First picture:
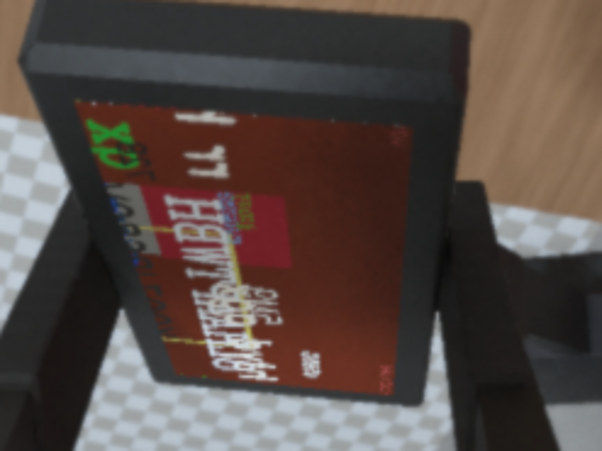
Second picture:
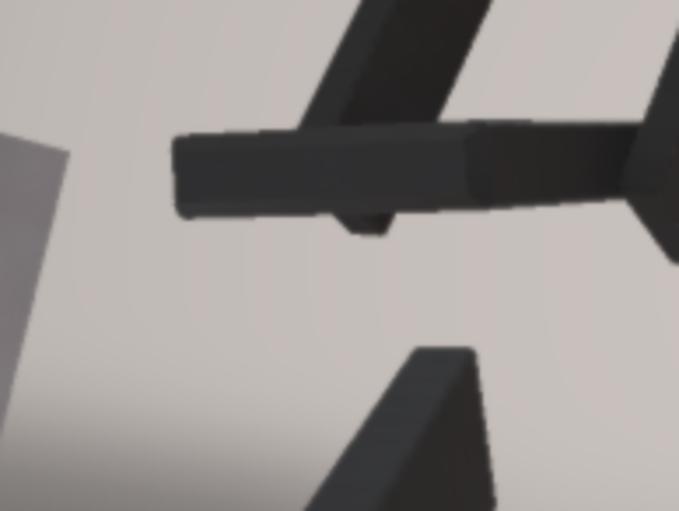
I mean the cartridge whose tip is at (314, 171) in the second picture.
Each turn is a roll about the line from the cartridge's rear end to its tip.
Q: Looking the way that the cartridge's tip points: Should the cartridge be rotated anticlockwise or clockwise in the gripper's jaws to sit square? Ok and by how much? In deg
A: anticlockwise, 6°
